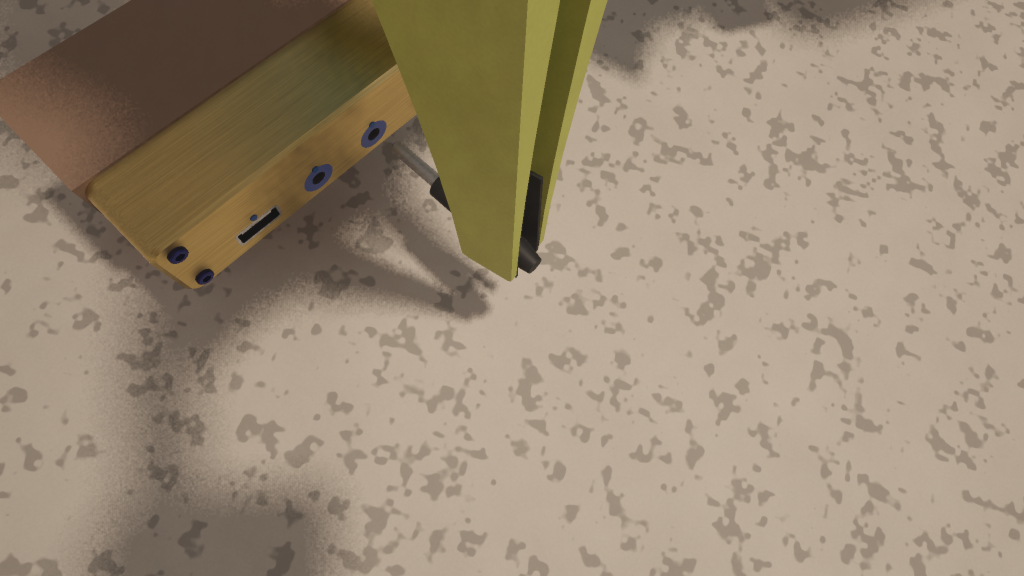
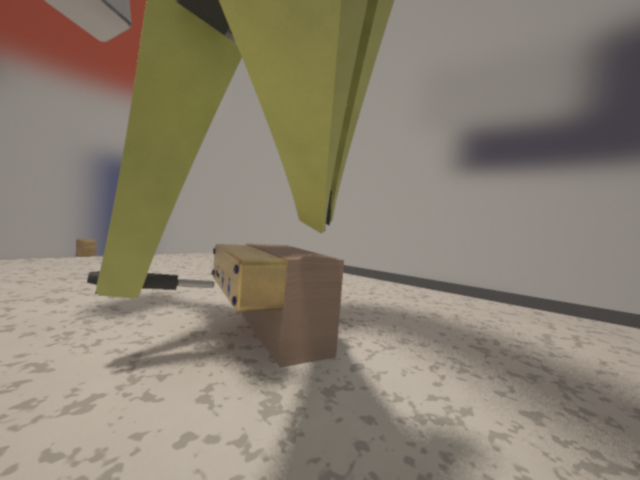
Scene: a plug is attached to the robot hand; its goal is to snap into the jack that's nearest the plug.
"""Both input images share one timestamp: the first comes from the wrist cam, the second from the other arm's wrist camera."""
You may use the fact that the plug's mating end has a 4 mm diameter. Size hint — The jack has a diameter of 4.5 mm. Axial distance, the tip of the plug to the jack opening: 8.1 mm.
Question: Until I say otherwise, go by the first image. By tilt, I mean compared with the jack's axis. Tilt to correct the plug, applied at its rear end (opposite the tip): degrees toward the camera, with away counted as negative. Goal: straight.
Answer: -5°
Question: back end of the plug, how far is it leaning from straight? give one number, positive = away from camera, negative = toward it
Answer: -5°
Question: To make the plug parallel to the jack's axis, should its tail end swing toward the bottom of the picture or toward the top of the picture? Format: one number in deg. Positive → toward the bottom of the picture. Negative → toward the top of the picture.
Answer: 2
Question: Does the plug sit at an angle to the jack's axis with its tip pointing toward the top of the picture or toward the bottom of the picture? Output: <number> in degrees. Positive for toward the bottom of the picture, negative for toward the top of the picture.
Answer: 2
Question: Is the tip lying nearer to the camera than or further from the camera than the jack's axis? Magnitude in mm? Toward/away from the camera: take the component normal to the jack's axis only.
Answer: 1.9 mm nearer
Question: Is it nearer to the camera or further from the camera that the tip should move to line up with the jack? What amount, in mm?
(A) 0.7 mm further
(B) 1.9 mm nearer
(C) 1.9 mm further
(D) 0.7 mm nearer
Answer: C
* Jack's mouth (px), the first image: (373, 134)
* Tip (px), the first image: (395, 145)
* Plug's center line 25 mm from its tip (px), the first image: (457, 199)
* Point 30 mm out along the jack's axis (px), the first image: (447, 202)
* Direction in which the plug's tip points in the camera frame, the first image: [-0.73, -0.65, 0.22]
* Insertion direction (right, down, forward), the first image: [-0.73, -0.68, 0.13]
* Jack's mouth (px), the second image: (228, 287)
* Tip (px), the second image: (214, 284)
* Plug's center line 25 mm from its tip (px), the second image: (161, 281)
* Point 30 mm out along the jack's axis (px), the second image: (167, 290)
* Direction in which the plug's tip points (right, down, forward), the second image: [0.87, 0.14, 0.48]
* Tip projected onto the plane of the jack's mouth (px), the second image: (229, 284)
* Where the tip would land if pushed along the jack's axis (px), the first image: (375, 127)
